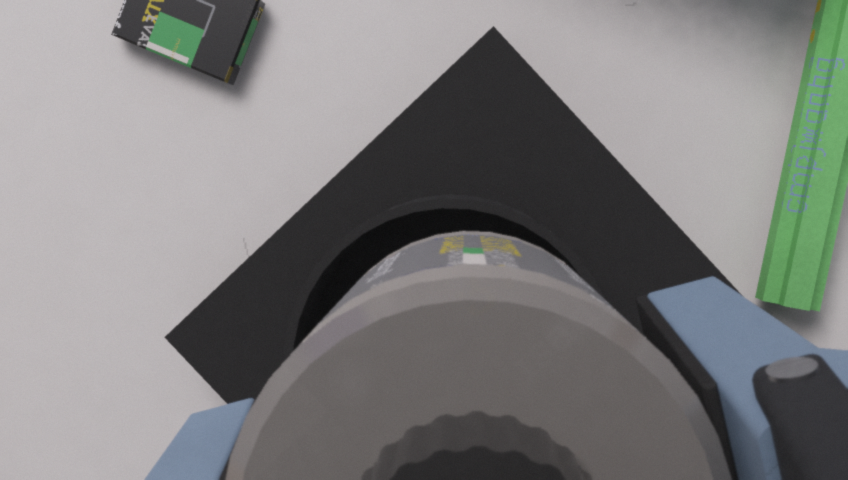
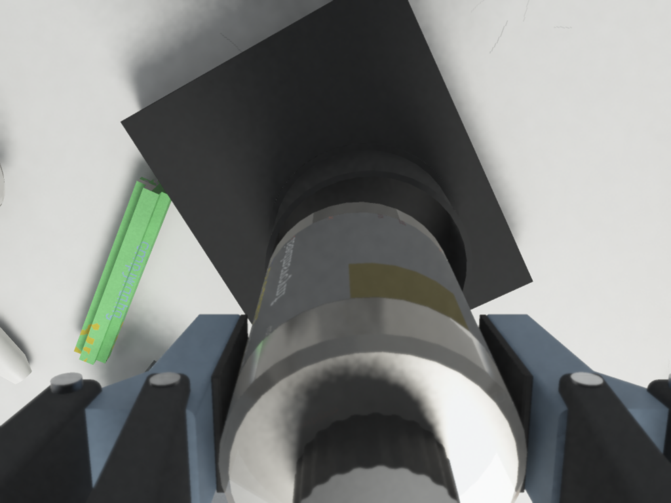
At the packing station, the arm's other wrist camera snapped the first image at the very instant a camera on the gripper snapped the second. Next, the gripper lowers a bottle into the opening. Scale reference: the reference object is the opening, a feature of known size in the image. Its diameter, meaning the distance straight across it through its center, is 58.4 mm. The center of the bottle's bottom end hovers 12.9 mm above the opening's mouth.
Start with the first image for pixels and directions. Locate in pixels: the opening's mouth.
(450, 366)
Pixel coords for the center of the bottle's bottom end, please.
(470, 379)
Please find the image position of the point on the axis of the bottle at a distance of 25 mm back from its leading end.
(472, 415)
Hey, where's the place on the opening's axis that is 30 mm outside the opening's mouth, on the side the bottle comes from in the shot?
(447, 405)
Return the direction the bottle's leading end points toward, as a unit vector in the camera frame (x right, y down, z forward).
[0.04, -0.07, 1.00]
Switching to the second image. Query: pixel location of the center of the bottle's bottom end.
(357, 288)
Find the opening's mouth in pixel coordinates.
(368, 272)
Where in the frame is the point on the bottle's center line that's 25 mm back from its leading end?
(361, 332)
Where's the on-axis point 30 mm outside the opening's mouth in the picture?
(374, 319)
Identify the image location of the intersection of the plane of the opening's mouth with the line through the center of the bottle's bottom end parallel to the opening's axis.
(356, 270)
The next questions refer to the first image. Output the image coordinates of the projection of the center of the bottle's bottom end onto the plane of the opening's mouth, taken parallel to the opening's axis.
(470, 364)
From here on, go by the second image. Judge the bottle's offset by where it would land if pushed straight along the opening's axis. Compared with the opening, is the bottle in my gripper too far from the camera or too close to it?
It's too close to the camera.
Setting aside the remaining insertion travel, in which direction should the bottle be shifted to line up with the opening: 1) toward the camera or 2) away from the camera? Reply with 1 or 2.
2
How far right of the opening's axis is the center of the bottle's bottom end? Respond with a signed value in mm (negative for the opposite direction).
-3.6
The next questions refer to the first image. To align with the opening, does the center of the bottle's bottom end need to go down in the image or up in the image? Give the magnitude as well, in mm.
0.4 mm down
